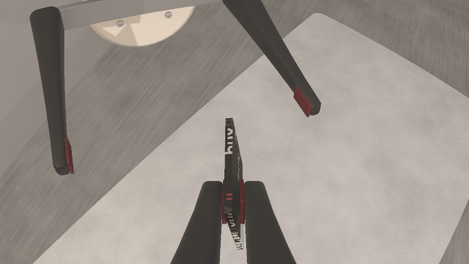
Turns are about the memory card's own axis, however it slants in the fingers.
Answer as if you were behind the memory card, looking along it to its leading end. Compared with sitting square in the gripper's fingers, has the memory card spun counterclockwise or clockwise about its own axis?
Counterclockwise

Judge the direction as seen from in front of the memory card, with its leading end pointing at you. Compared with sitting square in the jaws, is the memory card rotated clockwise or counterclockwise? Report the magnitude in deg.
Clockwise, 8°

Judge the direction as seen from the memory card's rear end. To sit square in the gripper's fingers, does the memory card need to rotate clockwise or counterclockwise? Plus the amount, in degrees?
Clockwise, 8°
